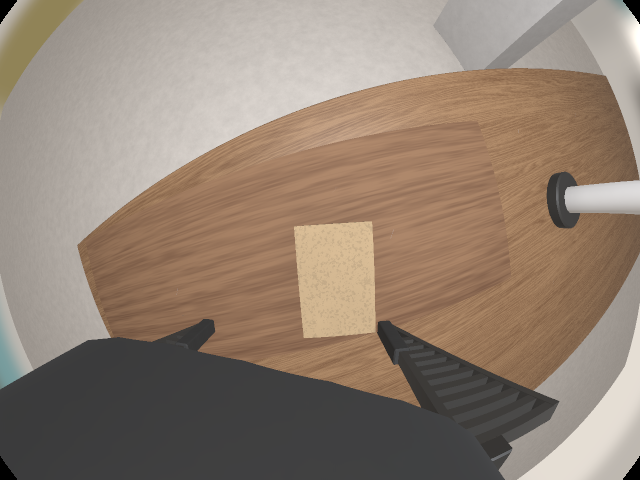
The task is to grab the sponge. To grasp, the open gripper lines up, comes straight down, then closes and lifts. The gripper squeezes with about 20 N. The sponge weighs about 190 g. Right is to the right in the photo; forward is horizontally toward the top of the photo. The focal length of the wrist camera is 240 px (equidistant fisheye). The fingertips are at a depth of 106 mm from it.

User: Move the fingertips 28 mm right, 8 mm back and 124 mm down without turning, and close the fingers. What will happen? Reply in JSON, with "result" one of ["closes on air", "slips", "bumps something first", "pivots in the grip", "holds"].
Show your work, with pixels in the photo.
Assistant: Open fingertips: (294, 283) and (374, 281)
Their height above the table: 19 mm
Way in: clear.
The fingers overlap it by 11 mm from their tips.
Width at the pads: 70 mm
Once gripped, the pads press on it head-on.
Weight: about 190 g
Center of mass: (335, 279), 3 mm horizontally from the middle of where it's gripped
The pads can hold that.
Answer: {"result": "holds"}

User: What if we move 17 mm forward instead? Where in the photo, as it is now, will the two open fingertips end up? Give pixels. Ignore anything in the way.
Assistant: (211, 293) and (379, 293)

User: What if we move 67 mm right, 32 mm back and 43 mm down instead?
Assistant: (342, 345) and (447, 334)

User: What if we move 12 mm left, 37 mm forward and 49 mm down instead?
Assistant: (223, 243) and (342, 242)

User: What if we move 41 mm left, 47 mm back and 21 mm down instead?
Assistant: (184, 368) and (297, 381)

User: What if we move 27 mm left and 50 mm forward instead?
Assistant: (163, 225) and (321, 220)

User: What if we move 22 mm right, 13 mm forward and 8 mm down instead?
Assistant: (258, 298) and (416, 294)

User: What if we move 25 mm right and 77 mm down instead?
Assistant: (285, 288) and (385, 285)

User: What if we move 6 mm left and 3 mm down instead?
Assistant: (207, 322) and (364, 325)
